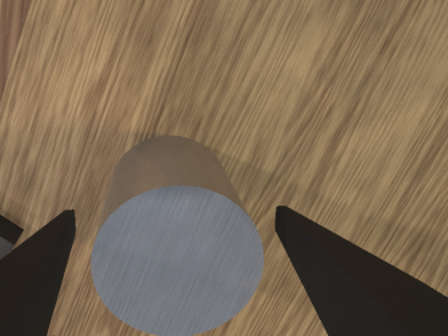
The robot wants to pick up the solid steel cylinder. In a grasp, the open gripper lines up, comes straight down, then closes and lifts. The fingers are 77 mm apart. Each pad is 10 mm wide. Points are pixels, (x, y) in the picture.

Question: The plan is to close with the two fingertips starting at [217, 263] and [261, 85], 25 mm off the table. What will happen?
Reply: A finger hits the solid steel cylinder on the way in.
